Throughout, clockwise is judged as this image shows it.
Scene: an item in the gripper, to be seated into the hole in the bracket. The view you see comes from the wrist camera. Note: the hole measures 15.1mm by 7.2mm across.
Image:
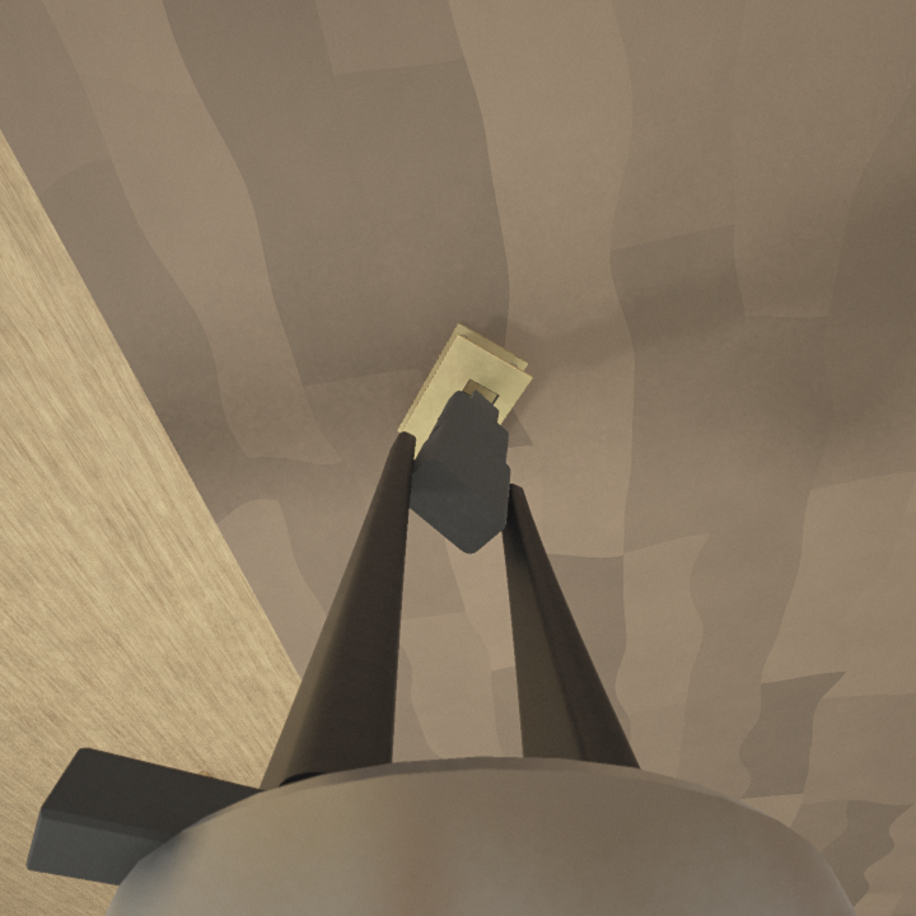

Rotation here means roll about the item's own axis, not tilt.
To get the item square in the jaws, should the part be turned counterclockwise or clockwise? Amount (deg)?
counterclockwise, 11.6°
